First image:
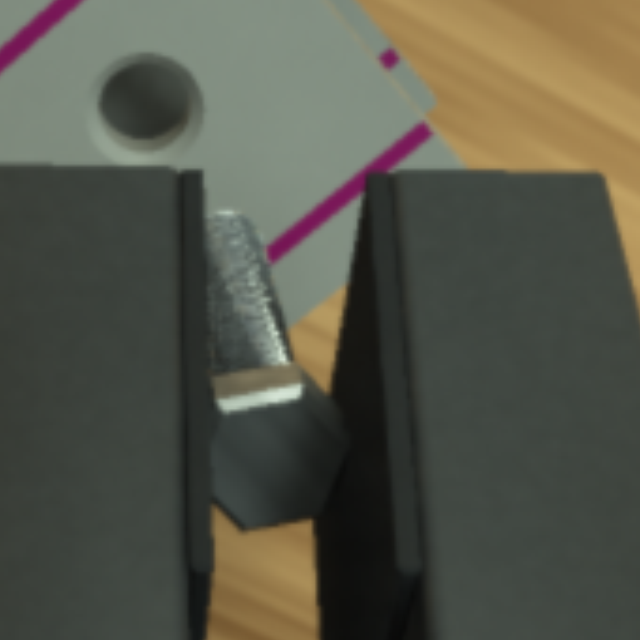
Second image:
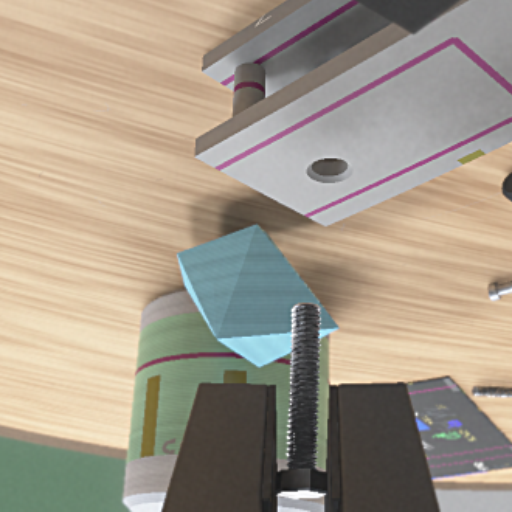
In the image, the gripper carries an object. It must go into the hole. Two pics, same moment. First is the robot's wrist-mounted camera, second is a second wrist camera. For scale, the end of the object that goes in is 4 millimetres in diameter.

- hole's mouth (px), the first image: (144, 111)
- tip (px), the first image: (225, 245)
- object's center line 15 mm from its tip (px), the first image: (249, 359)
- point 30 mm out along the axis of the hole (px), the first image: (159, 294)
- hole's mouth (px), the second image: (329, 170)
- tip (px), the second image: (306, 307)
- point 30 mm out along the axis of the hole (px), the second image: (333, 360)
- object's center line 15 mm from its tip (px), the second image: (303, 412)
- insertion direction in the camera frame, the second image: [0.04, -0.76, 0.65]
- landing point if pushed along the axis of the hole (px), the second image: (305, 170)
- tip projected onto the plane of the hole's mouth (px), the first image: (205, 116)
